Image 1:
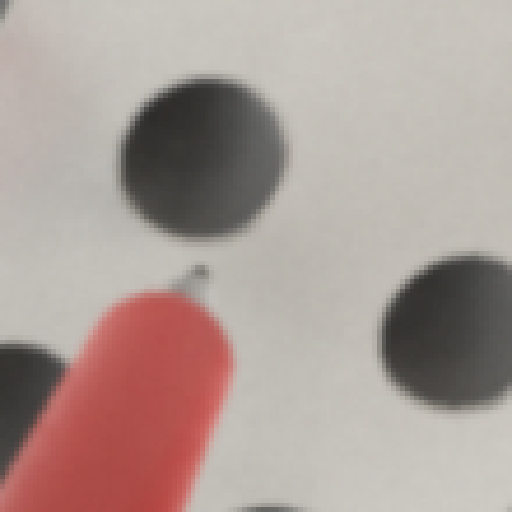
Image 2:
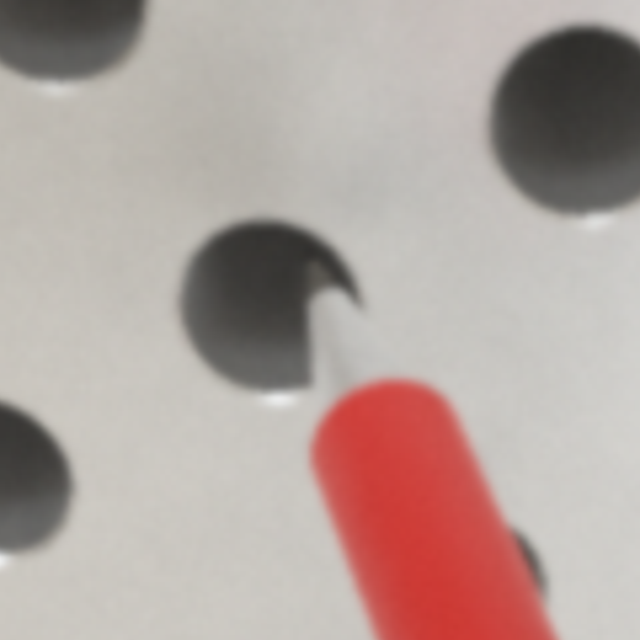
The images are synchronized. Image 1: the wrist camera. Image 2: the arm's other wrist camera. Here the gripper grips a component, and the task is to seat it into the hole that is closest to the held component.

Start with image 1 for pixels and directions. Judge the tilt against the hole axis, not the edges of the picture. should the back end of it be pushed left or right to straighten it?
right
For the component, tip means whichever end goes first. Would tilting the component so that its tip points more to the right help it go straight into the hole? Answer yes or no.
no
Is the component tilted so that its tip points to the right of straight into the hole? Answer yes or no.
yes
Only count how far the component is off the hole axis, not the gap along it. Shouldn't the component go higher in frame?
Yes
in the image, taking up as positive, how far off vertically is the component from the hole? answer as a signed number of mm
-8 mm
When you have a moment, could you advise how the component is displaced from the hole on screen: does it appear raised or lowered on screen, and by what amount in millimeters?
Lowered, 8 mm
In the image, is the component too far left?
Yes
